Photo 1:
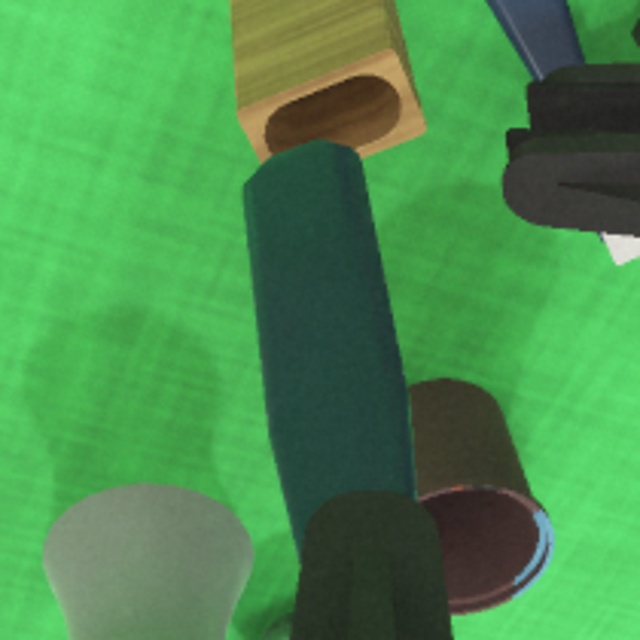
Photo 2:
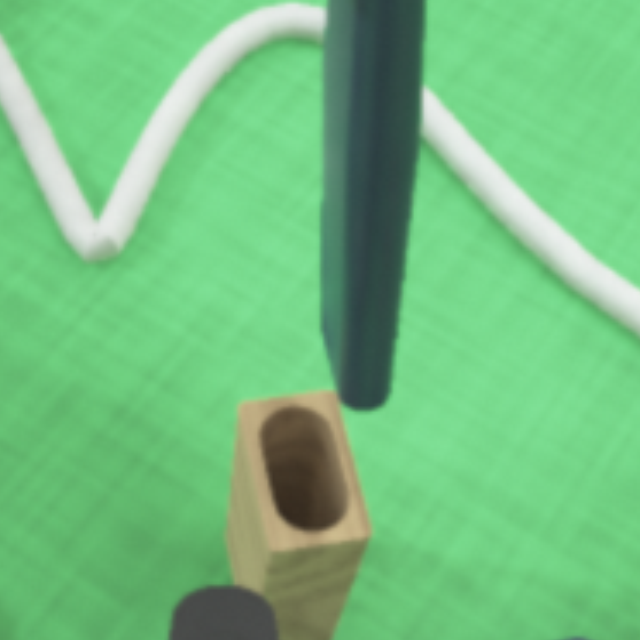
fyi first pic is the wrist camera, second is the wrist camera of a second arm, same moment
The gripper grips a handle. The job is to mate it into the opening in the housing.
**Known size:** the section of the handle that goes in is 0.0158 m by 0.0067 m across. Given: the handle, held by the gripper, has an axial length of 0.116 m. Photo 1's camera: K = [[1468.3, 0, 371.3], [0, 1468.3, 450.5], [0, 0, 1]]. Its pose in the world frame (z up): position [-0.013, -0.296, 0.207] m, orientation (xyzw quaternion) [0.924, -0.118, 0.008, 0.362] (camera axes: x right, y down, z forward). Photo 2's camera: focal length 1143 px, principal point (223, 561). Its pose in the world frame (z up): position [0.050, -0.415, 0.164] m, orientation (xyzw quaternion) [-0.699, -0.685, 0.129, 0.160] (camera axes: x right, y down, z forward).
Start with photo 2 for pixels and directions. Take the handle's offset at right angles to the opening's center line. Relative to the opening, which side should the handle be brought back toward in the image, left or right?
Left

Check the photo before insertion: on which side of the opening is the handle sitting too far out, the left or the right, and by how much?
The right, 3.5 mm

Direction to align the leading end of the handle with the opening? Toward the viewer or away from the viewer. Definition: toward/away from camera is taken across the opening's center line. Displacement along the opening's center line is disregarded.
toward

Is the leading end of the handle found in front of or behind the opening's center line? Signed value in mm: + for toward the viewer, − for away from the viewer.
-5.7

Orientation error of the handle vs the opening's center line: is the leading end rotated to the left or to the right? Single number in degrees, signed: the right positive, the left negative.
+6

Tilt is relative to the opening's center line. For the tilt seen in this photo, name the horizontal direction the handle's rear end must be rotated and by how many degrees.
Right, 6°

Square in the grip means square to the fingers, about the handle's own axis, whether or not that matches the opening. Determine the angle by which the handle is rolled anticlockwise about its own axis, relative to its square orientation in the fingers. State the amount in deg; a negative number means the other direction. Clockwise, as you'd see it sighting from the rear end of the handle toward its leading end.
+21

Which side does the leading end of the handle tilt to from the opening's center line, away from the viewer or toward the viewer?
away

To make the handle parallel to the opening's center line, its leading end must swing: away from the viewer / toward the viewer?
toward

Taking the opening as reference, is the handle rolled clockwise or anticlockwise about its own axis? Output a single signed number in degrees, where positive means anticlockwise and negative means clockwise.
-1
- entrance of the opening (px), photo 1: (332, 121)
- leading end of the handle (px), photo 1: (298, 159)
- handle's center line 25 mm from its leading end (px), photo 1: (319, 292)
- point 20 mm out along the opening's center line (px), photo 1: (345, 201)
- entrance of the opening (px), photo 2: (303, 467)
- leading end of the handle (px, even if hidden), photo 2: (354, 374)
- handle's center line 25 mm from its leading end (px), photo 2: (362, 244)
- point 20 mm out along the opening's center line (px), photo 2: (321, 387)
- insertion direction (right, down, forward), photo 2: [-0.04, 0.40, 0.92]
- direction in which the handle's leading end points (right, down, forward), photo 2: [0.07, 0.39, 0.92]
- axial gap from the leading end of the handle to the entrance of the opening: 15.8 mm
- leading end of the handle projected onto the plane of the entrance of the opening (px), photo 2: (337, 438)
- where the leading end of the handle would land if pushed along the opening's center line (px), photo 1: (291, 98)

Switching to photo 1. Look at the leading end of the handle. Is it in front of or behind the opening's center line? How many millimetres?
4.3 mm in front

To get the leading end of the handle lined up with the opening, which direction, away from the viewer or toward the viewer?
away

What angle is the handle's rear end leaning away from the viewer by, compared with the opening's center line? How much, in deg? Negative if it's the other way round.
+6

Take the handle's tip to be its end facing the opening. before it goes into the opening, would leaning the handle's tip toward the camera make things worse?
yes

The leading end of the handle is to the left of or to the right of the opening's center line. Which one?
left

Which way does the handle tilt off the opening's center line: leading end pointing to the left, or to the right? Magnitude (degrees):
1° left
